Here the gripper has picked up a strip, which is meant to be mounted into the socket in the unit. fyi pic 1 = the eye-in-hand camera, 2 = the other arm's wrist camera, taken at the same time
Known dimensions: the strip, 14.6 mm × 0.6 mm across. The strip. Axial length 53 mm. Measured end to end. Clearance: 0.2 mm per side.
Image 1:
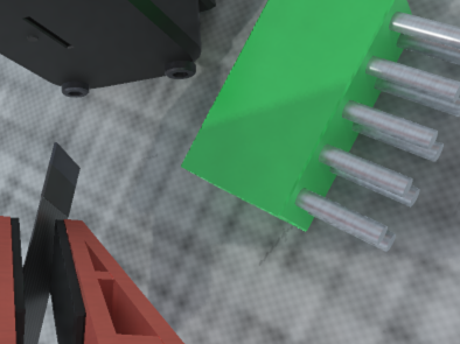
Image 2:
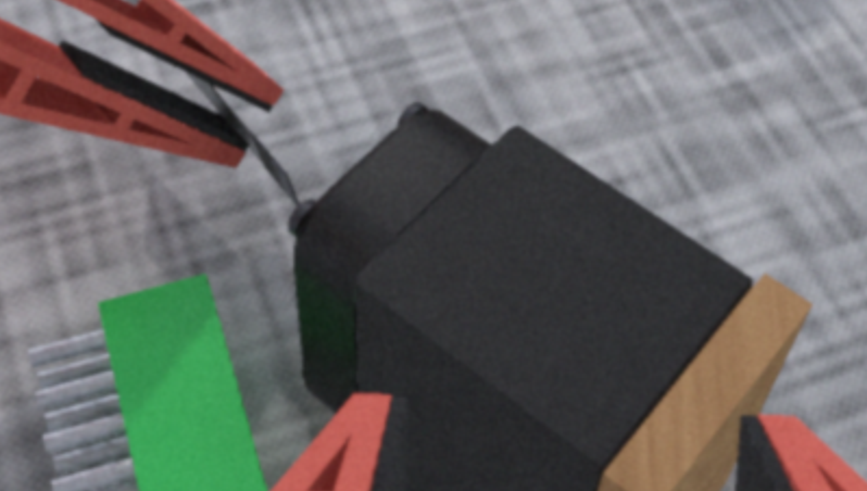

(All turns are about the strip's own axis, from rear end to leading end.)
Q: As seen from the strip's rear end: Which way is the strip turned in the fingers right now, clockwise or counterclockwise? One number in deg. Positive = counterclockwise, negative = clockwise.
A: 24

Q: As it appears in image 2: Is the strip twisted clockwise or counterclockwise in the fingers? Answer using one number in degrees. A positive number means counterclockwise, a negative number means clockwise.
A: -24

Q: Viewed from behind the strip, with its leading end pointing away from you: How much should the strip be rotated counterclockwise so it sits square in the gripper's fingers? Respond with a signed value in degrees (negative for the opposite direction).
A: -24
